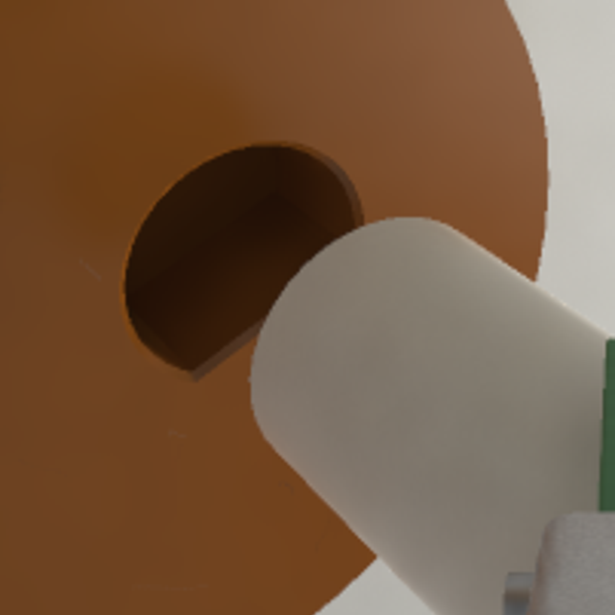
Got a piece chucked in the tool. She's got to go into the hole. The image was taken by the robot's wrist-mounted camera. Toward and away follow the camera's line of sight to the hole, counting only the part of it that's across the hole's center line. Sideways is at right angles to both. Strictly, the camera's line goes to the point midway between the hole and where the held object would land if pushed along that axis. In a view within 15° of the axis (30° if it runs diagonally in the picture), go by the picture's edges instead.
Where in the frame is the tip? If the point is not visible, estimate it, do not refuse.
[372, 340]

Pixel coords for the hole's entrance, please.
[249, 263]

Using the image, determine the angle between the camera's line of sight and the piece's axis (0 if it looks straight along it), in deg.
42 deg

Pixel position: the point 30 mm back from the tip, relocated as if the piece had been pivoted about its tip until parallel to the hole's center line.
[541, 481]

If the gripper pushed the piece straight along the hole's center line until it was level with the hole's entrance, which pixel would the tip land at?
[261, 247]

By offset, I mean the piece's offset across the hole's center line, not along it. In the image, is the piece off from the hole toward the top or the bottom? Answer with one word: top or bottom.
top

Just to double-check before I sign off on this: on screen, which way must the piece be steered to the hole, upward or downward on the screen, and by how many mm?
Downward, 2 mm

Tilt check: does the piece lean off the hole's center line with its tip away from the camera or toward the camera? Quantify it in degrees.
0 deg

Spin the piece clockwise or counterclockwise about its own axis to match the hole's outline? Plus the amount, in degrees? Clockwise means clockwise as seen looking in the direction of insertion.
Counterclockwise, 20 deg

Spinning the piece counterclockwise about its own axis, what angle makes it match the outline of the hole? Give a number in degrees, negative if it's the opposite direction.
20
